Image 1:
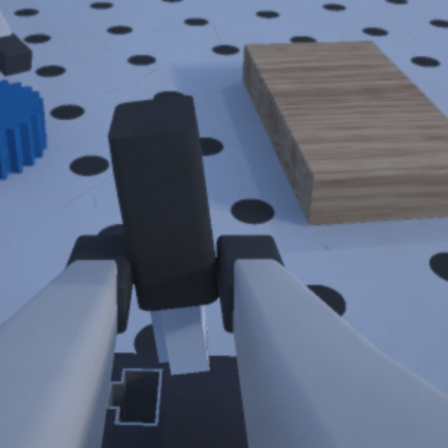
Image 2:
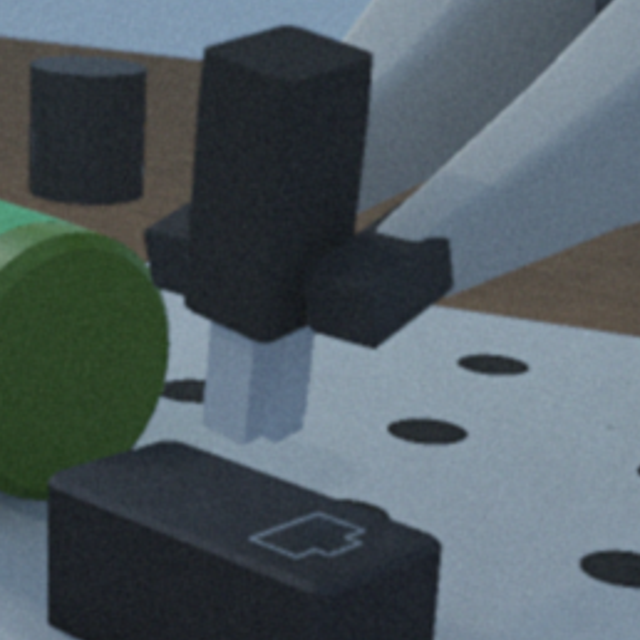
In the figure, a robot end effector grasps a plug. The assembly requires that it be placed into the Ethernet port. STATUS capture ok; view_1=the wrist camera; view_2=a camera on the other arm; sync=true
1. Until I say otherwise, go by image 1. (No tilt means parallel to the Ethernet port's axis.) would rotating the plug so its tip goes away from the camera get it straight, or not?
yes

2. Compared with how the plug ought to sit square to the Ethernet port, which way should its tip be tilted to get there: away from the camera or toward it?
Away from the camera

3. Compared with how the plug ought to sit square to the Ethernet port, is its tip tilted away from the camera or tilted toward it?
Toward it

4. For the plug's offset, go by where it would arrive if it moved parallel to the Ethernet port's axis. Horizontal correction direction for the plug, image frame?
left

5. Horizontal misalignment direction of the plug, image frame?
right

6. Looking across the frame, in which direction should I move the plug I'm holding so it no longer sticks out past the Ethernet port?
To the left.

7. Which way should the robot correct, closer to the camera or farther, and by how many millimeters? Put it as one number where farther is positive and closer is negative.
+0.6 mm

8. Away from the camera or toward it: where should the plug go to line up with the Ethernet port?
Away from it

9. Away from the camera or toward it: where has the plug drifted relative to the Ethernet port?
Toward it

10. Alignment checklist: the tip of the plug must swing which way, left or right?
left

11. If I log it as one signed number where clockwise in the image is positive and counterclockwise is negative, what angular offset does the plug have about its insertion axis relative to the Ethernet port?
-3°

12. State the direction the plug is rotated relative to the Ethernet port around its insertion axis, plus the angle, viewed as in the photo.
counterclockwise, 3°
